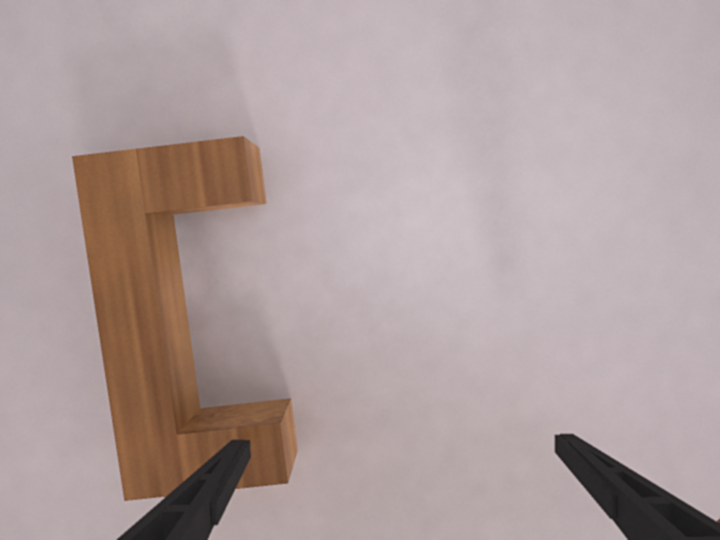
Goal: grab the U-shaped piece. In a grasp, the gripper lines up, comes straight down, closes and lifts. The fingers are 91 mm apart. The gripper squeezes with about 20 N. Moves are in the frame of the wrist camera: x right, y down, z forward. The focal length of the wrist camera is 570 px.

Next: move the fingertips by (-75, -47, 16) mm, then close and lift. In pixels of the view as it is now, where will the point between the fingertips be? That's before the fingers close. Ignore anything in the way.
(169, 287)

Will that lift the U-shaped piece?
Yes.

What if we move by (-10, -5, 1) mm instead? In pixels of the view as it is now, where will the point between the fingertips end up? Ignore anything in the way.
(368, 429)

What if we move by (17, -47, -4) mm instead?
(461, 291)
